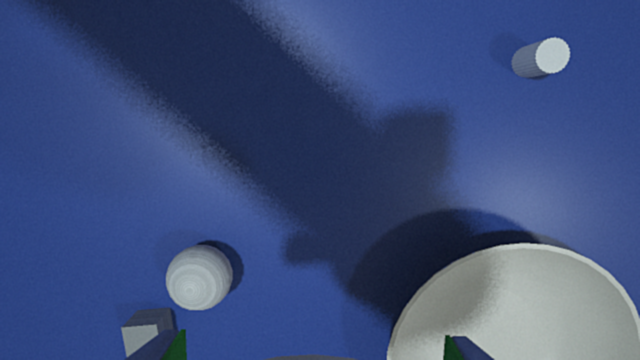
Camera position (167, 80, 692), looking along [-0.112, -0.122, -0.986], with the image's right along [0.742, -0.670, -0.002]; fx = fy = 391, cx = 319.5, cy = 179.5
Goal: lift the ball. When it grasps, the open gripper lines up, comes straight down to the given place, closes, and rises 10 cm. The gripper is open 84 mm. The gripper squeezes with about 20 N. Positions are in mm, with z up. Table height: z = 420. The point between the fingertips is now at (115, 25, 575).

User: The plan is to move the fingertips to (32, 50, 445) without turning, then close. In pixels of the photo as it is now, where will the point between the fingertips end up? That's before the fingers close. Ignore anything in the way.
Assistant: (199, 285)

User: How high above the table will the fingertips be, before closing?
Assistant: 25 mm

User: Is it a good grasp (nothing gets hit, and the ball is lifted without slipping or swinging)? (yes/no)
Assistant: yes

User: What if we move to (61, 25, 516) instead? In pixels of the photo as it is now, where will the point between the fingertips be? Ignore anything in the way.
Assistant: (235, 345)
